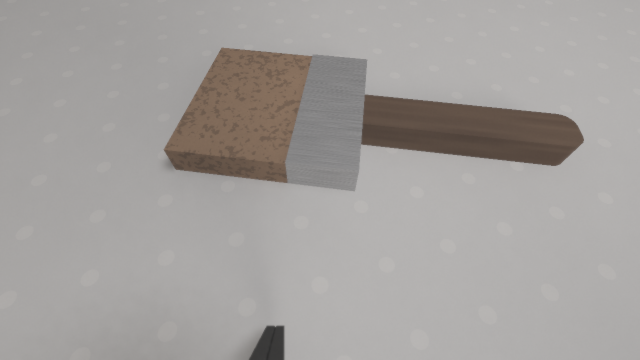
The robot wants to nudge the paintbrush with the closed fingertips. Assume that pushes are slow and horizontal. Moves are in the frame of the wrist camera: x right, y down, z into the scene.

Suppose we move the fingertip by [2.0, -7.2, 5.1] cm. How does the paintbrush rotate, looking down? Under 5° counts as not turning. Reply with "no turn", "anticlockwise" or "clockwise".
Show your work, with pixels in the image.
The push goes from [276, 338] to [338, 112].
In the image, it goes mostly up.
The center of mass is at [336, 116].
The push's line passes through the center of mass.
Pushing up, through the center of mass, slides it with almost no turn.
Answer: no turn

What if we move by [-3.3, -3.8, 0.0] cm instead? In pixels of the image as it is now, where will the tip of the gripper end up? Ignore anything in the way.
[152, 197]
